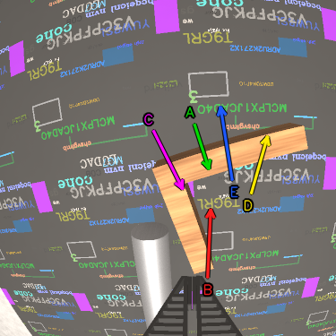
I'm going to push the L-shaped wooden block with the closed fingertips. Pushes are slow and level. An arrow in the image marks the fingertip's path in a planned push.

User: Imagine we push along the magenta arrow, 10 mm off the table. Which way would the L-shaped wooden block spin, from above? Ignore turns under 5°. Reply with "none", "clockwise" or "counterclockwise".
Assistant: counterclockwise
